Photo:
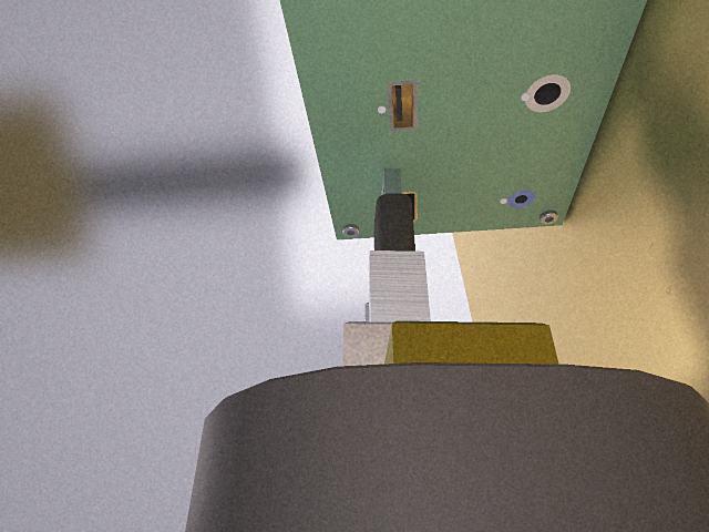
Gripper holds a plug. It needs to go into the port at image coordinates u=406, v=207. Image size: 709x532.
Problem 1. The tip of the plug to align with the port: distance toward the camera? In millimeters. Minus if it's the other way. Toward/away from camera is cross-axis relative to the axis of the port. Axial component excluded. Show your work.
Tip at (390, 182), port at (406, 207)
Gap along the axis ≈ 1.1 mm
Pushed straight in, it lands at (390, 180)
Its miss has a component of 28.6 px toward the camera
Scale that way ≈ 2.27 px/mm
Offset = 28.6 / 2.27 = 12.6 mm
=> -12.6

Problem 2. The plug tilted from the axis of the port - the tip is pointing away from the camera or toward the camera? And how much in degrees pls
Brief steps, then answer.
Tip at (390, 182)
20 mm back along its center line: (393, 237)
If it were straight, that would be at (393, 237)
The difference has a component of 0.0 px away from the camera
At about 2.29 px/mm, that's 0.0 / 2.29 = 0.0 mm
Its tail end leans asin(0.0 / 20) = 0° that way
=> 0°

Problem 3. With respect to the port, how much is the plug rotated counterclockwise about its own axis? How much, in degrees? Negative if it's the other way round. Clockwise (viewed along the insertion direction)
-8
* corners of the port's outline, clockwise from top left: (398, 194), (414, 193), (415, 219), (399, 220)
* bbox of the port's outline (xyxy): [398, 193, 415, 220]
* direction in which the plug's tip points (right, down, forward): [0.00, -0.83, 0.55]
